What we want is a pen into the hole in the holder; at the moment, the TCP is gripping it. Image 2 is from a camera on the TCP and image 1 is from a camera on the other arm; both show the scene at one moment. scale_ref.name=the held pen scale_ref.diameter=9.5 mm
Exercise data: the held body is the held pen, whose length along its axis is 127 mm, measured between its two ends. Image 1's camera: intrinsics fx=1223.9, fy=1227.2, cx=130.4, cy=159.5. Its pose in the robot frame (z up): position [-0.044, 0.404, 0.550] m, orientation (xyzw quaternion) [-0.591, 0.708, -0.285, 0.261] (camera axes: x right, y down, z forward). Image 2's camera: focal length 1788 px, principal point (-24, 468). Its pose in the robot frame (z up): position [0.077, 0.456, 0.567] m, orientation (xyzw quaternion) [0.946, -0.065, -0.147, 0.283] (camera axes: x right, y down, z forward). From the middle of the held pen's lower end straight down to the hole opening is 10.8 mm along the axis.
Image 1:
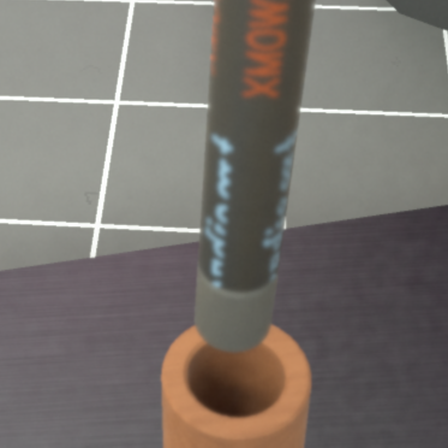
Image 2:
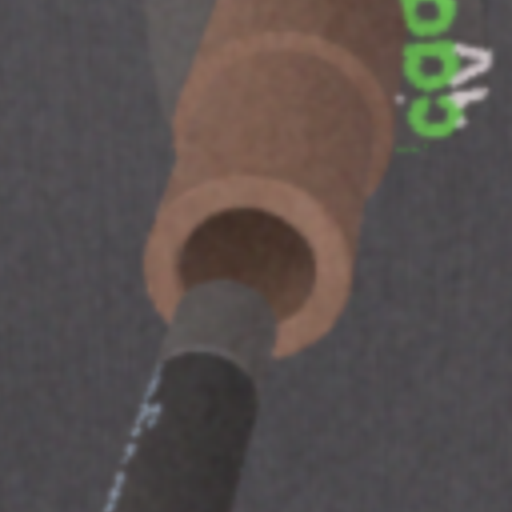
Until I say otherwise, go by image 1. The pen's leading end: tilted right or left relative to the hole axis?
Left

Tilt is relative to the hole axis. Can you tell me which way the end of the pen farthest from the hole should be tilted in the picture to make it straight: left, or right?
Left

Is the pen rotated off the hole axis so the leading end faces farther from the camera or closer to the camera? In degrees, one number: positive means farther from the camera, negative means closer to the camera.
1

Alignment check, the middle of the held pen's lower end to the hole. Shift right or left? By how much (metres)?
Right, 0.001 m

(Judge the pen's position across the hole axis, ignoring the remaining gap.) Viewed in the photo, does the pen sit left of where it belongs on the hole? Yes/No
Yes

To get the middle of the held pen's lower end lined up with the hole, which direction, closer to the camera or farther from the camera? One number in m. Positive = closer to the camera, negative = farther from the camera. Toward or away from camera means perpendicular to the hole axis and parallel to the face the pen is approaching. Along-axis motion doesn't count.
-0.001
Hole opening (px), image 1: (236, 373)
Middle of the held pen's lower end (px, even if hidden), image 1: (232, 325)
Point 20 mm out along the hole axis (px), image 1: (240, 274)
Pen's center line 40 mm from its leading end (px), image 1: (255, 90)
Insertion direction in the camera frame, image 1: [0.03, 0.71, 0.70]
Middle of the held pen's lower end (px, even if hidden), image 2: (226, 321)
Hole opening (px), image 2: (246, 273)
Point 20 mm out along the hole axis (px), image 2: (218, 382)
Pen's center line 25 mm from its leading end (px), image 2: (176, 484)
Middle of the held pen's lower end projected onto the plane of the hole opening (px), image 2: (241, 264)
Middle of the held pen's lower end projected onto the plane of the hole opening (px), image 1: (230, 376)

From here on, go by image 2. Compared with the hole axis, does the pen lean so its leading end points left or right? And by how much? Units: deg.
Right, 1 degree

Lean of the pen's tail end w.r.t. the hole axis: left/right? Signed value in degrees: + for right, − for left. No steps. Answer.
-1
